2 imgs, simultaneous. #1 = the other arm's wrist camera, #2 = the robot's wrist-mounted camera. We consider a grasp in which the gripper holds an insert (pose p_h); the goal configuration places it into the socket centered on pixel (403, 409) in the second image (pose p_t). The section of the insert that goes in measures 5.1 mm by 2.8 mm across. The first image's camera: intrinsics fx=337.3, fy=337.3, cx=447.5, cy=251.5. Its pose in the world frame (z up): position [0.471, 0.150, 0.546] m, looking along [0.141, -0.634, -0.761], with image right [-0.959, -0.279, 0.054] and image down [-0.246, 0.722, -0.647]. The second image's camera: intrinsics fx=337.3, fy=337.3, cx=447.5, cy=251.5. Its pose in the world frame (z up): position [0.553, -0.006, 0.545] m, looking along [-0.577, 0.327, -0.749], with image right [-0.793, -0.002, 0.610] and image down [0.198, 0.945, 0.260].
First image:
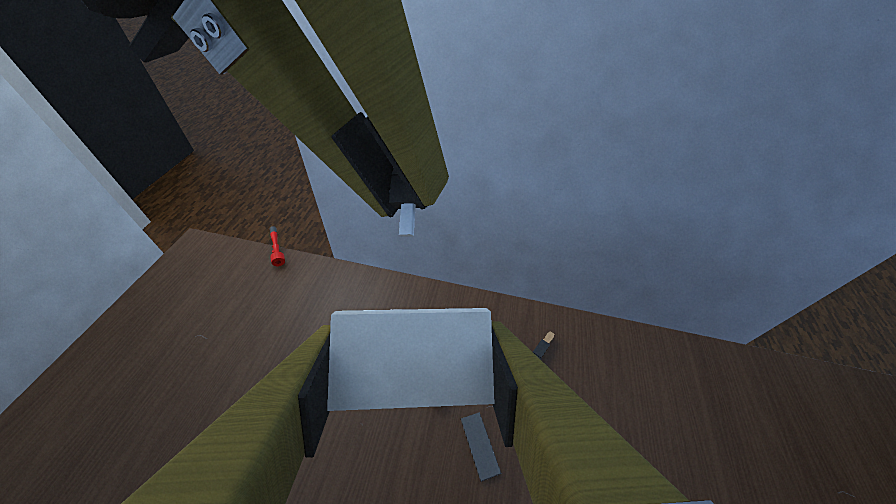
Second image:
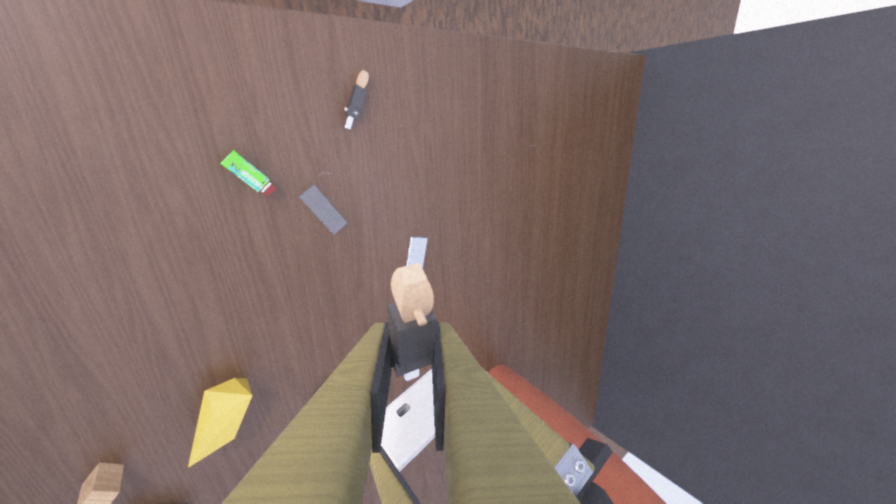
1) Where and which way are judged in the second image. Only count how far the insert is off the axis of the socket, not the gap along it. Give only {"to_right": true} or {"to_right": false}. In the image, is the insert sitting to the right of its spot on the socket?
{"to_right": true}
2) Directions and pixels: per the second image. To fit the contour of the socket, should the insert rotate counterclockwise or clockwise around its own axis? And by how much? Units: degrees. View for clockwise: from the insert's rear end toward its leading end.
counterclockwise, 19°
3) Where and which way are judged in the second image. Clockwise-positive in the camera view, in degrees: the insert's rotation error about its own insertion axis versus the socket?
19°
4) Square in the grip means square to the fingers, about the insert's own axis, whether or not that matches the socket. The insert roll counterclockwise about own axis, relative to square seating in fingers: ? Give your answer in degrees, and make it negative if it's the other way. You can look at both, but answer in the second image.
+21
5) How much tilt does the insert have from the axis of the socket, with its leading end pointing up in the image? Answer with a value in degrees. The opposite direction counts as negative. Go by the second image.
-6
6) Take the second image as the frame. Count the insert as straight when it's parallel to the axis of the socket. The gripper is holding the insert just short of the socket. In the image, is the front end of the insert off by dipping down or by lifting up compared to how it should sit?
down
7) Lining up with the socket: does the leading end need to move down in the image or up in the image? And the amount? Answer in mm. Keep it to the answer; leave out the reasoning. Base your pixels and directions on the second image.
down, 6.8 mm
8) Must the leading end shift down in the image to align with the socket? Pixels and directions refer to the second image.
yes
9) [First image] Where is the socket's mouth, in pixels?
[385, 309]
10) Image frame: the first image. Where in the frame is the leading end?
[406, 235]
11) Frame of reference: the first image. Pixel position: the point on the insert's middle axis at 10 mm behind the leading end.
[408, 208]
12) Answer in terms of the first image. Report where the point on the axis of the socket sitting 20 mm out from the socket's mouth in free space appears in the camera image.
[386, 249]
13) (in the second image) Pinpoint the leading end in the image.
[411, 375]
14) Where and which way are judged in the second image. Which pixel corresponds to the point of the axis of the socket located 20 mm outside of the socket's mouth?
[402, 398]
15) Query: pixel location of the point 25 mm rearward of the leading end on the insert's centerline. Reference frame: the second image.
[411, 343]
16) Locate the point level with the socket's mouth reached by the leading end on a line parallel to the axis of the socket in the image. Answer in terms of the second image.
[411, 392]
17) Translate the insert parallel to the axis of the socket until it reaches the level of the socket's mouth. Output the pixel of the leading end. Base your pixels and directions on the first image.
[406, 309]
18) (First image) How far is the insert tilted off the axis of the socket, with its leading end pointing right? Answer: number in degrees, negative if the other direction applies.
-4
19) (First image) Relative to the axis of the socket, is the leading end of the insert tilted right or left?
left
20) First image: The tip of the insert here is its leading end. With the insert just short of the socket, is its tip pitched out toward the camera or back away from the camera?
Out toward the camera
